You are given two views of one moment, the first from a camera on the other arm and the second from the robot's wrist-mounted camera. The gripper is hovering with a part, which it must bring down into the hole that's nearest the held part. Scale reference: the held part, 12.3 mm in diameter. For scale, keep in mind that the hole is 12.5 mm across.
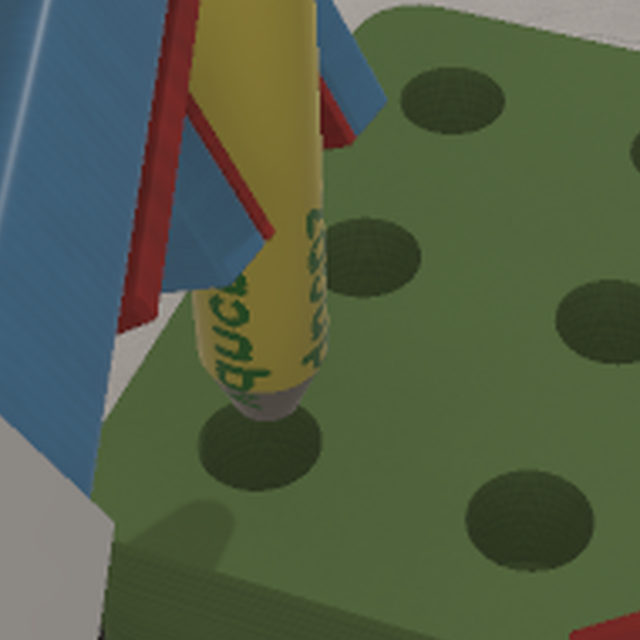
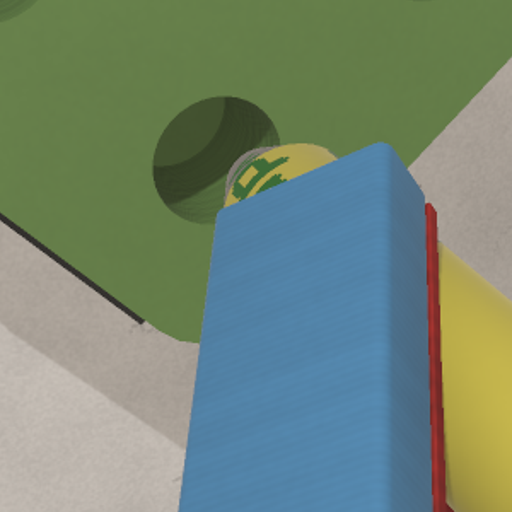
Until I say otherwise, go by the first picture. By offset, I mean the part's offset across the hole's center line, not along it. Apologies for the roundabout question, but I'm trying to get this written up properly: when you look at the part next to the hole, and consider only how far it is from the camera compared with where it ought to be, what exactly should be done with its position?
Move it farther from the camera

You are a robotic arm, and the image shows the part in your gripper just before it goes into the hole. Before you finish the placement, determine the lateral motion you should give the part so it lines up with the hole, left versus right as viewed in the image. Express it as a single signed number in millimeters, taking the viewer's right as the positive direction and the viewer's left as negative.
-1 mm
